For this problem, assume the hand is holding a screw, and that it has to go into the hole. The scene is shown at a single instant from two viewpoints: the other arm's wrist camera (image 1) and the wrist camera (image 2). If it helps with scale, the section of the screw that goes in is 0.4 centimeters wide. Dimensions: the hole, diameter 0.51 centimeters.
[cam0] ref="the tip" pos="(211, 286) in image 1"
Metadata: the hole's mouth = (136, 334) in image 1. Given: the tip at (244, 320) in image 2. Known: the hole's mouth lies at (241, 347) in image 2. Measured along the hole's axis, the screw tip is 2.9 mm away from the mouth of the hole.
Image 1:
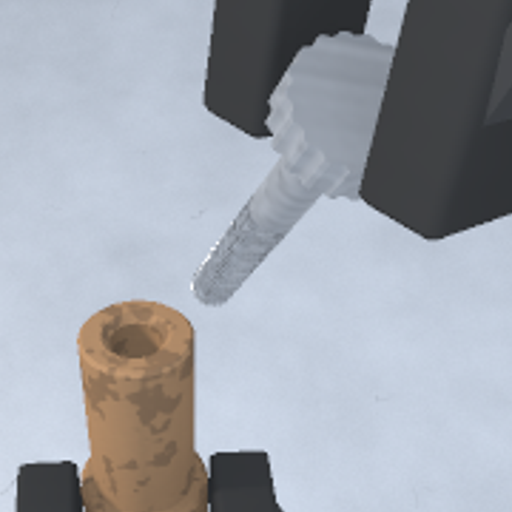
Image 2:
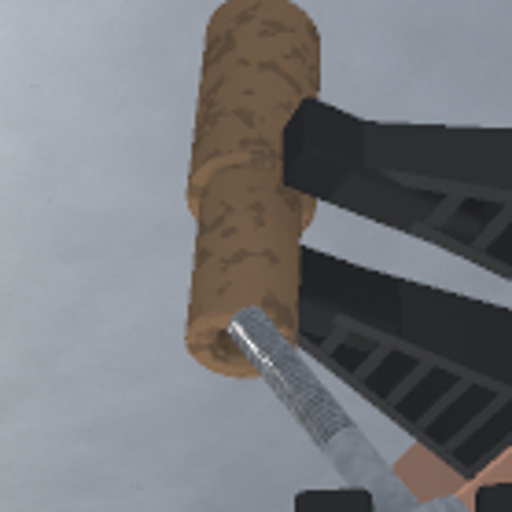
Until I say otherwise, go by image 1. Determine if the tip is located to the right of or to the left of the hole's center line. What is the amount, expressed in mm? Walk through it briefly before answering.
Tip at (211, 286), hole at (136, 334)
Gap along the axis ≈ 2.9 mm
Pushed straight in, it lands at (210, 312)
Its miss has a component of 74.9 px right
Scale that way ≈ 10.69 px/mm
Offset = 74.9 / 10.69 = 7.0 mm
Answer: Right, 7.0 mm

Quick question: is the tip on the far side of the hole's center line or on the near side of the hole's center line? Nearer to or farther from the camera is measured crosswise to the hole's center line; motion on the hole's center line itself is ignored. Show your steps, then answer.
Image 1: tip at (211, 286), hole at (136, 334)
Image 2: tip at (244, 320), hole at (241, 347)
Let g be the gap along the axis, d the offset away from image 1's camera, and s the offset to the right in image 1
s ≈ 7.0 mm
In image 1 it looks 4.0 mm out along the axis: 0.77 g + 0.64 d - 0.04 s = 4.0
In image 2 it looks -2.5 mm out along the axis: 0.78 g - 0.26 d - 0.57 s = -2.5
Solving: g = 3.0 mm, d = 3.1 mm
Answer: Far side

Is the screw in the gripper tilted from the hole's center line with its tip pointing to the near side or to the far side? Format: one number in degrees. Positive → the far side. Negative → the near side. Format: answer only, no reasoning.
31

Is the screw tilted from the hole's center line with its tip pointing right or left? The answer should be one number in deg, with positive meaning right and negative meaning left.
-15
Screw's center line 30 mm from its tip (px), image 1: (360, 103)
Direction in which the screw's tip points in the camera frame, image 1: [-0.22, 0.22, 0.95]
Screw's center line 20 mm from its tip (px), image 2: (367, 474)
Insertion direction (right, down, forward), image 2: [-0.05, -0.83, 0.55]
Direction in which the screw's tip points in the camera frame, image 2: [-0.60, -0.71, 0.37]
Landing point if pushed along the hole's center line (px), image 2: (246, 297)

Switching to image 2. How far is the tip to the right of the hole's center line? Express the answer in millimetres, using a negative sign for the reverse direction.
0.2
